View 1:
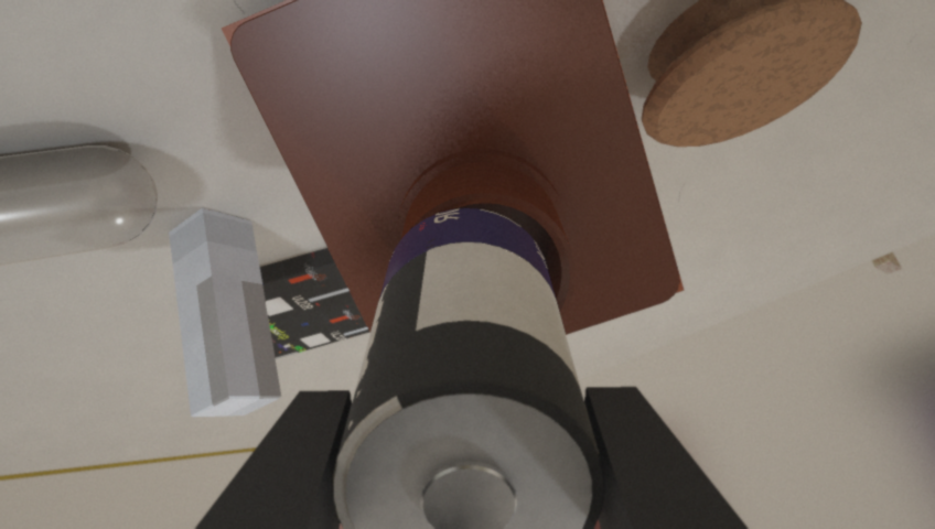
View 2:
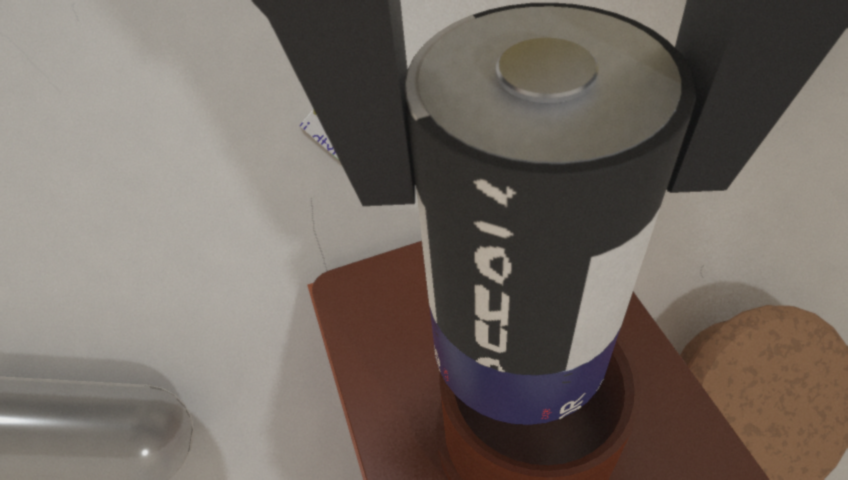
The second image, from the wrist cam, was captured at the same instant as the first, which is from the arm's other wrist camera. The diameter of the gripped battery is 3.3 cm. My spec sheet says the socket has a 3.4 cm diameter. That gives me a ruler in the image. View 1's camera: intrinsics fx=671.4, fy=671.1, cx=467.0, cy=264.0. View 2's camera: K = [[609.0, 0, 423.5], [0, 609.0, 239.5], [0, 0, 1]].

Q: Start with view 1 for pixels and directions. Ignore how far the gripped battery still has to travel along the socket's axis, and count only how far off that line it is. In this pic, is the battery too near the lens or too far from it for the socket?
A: Too near
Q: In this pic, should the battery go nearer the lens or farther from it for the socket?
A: Farther
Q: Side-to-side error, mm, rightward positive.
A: -3.7 mm
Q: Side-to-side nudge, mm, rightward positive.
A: 3.7 mm
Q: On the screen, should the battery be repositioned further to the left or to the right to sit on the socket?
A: It should be repositioned further to the right.
